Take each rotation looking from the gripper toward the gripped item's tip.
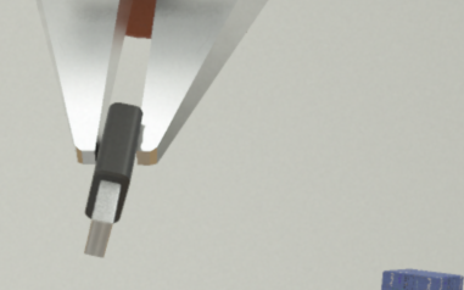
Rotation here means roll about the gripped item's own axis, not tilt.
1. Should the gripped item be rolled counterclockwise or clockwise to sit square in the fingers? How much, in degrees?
clockwise, 14 degrees
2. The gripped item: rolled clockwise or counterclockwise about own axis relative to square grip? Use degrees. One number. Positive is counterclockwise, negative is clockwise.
14
